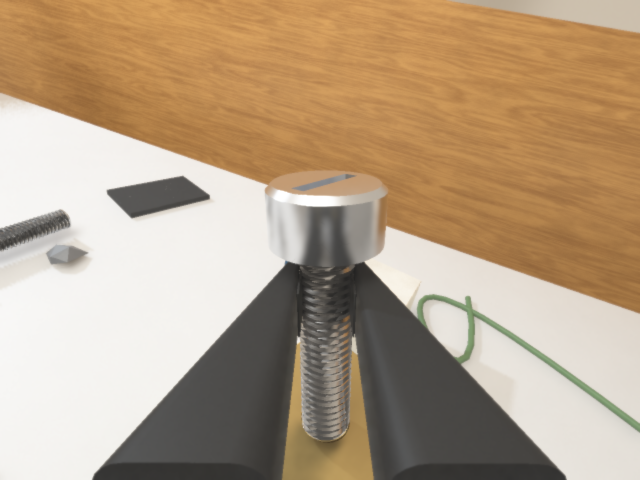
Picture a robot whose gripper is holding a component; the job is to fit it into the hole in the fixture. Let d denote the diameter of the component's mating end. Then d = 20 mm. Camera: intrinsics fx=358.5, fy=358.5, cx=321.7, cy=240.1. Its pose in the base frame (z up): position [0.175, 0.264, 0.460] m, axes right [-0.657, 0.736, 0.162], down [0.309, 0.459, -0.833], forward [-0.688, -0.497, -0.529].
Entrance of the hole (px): (325,417)
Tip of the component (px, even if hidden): (325,421)
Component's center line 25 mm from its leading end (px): (325,375)
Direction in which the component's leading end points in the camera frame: [0.00, 0.92, 0.38]
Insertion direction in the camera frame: [-0.16, 0.83, 0.53]
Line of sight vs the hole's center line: 33°
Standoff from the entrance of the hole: 3.6 mm
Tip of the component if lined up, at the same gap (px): (327,413)
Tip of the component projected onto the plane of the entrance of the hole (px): (324,426)
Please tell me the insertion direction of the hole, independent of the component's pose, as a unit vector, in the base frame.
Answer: [0.00, 0.00, -1.00]
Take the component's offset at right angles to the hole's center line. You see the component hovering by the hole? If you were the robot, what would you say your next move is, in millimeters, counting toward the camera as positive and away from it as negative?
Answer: -4.0 mm
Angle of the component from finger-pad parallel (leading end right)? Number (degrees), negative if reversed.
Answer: 0
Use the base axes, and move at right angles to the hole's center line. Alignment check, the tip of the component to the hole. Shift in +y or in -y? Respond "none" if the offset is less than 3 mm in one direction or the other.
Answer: none
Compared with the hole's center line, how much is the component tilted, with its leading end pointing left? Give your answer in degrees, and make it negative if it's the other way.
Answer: -12
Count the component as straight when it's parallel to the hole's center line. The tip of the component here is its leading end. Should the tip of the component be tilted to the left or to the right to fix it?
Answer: The tip should be tilted to the left.
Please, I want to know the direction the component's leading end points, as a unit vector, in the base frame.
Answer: [0.02, 0.23, -0.97]
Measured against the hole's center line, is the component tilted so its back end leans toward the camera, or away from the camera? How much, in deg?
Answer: 7° away
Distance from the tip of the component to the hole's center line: 4.0 mm
